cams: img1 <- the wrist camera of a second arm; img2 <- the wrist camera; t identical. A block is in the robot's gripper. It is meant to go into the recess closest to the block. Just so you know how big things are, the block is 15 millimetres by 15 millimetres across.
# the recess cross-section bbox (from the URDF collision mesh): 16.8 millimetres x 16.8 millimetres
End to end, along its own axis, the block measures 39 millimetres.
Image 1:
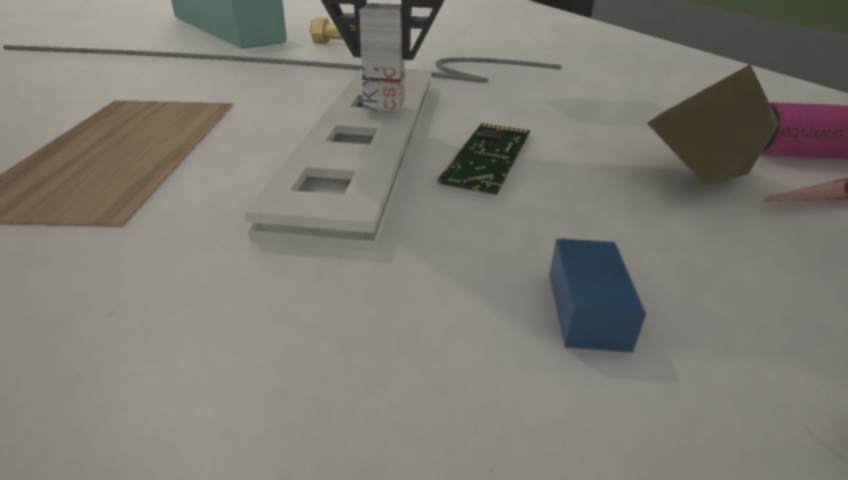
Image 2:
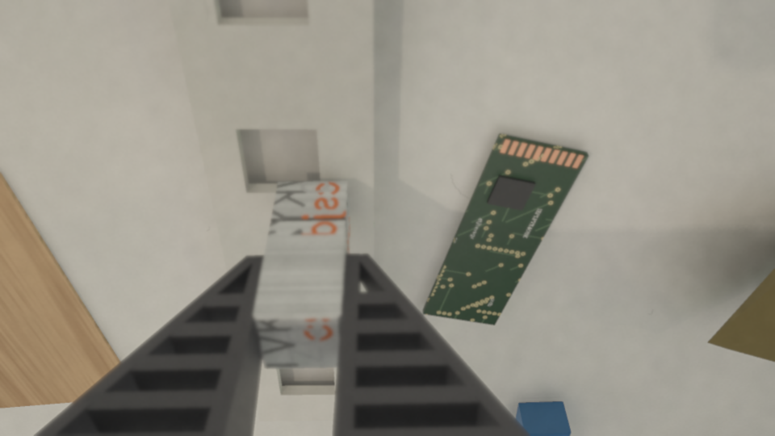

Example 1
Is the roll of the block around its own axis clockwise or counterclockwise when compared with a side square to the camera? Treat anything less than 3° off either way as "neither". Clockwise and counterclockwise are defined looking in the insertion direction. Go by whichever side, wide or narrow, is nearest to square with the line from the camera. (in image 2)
Counterclockwise
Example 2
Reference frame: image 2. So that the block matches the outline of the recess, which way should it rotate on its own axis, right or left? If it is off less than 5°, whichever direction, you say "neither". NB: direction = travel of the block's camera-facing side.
neither
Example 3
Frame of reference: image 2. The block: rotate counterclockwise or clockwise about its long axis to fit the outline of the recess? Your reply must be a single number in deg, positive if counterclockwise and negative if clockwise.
-1
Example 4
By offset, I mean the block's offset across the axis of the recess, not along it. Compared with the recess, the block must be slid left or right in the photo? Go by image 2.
Left
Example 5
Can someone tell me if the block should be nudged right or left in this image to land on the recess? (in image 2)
It should be nudged left.
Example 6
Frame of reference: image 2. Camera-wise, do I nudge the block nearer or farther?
nearer
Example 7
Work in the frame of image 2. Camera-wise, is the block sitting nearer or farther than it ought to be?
farther
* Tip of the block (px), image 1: (384, 105)
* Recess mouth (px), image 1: (372, 101)
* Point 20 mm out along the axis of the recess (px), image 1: (371, 54)
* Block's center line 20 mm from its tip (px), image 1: (383, 56)
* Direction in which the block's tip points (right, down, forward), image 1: [-0.03, 0.84, 0.54]
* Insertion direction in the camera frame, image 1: [-0.03, 0.84, 0.54]
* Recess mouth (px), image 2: (280, 162)
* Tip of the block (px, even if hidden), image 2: (315, 206)
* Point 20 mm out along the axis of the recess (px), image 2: (268, 223)
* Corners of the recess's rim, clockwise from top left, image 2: (235, 129), (316, 129), (321, 192), (246, 192)
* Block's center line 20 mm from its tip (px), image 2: (308, 270)
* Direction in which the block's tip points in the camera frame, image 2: [-0.02, -0.65, 0.76]
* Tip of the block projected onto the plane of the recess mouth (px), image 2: (316, 200)
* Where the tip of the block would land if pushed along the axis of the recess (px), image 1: (384, 110)
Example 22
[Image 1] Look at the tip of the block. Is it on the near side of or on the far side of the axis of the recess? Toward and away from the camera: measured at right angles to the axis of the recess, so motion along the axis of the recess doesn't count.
Near side
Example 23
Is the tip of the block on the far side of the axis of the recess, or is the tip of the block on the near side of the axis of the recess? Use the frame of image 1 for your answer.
Near side
